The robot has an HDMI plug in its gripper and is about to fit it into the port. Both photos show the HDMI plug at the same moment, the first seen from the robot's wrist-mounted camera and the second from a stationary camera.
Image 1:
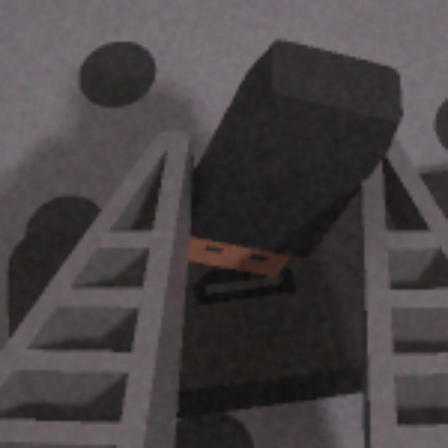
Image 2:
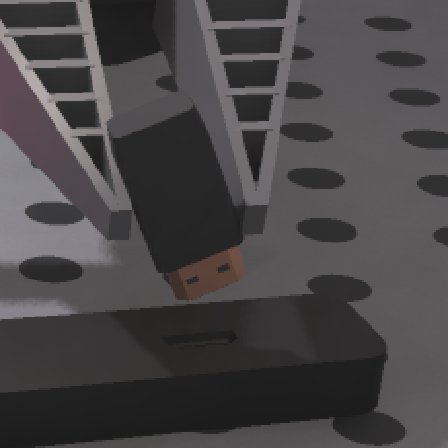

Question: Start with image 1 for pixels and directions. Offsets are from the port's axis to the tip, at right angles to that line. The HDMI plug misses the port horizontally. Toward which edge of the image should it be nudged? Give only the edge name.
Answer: right
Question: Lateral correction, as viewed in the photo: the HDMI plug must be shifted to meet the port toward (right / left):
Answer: Right
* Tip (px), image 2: (211, 285)
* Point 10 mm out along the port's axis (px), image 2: (205, 291)
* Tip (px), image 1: (227, 254)
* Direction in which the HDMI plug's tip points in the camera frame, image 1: [-0.37, 0.53, 0.76]
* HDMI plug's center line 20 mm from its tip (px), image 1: (277, 175)
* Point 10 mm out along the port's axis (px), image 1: (236, 253)
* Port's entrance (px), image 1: (243, 282)
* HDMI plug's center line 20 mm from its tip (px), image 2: (180, 201)
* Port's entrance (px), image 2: (200, 339)
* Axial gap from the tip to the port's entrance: 11.0 mm
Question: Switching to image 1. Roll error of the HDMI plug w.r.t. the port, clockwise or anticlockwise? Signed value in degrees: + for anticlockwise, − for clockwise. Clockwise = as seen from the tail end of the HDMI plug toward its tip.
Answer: -8
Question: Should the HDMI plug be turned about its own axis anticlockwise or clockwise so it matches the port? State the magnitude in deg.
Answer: Anticlockwise, 8°
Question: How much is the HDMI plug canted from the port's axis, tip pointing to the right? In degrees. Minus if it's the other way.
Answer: -25
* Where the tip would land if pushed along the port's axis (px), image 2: (205, 337)
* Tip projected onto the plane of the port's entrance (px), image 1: (235, 286)
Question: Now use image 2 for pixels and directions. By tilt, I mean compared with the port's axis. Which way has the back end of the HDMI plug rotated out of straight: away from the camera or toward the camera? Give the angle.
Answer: Toward the camera, 13°
